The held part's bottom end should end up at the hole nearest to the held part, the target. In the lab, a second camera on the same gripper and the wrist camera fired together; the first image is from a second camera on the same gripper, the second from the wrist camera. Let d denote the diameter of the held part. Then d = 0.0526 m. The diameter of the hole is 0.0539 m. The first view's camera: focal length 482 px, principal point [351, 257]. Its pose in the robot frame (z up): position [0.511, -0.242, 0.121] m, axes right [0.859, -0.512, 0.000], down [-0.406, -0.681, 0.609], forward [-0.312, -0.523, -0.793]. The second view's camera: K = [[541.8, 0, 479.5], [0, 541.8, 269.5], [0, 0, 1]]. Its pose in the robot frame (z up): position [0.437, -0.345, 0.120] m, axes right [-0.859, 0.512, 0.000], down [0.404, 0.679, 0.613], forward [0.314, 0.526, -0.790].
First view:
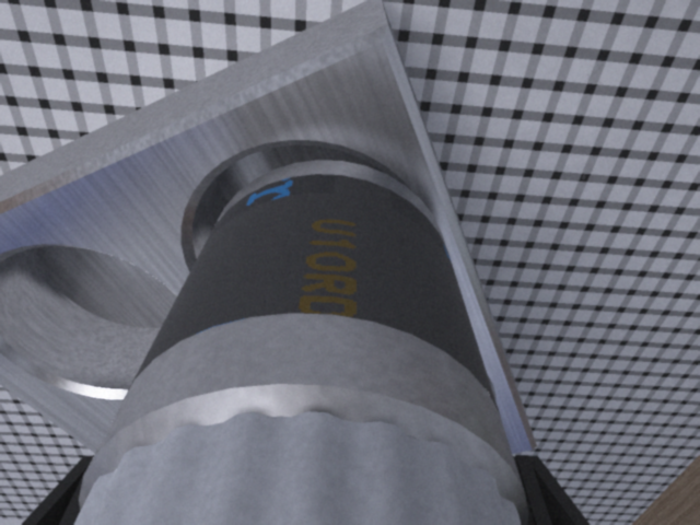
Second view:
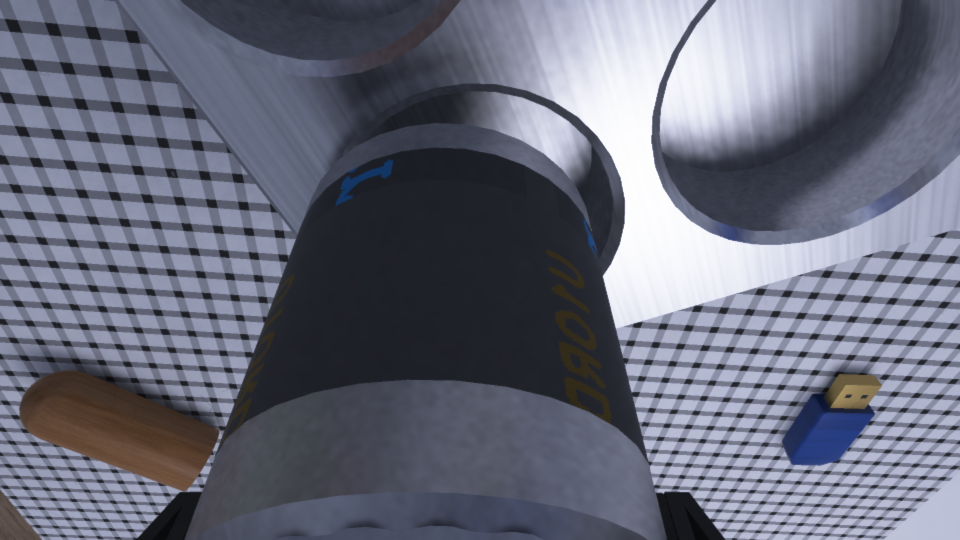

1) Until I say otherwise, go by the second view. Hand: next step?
Tilt the held part's rear end 6° toward the camera, pivoting on its leading end. Shift the held part 5 mm right. Then slide it straight in.
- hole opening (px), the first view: [307, 256]
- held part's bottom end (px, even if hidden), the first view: [328, 268]
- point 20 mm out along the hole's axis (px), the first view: [300, 317]
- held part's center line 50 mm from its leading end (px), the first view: [312, 466]
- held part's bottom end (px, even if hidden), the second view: [449, 243]
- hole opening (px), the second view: [476, 230]
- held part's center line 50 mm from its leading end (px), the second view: [435, 508]
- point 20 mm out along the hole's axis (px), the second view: [476, 296]
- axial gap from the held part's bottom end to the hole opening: 4 mm
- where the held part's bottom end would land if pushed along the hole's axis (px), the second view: [450, 230]
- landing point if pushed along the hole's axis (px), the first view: [329, 256]
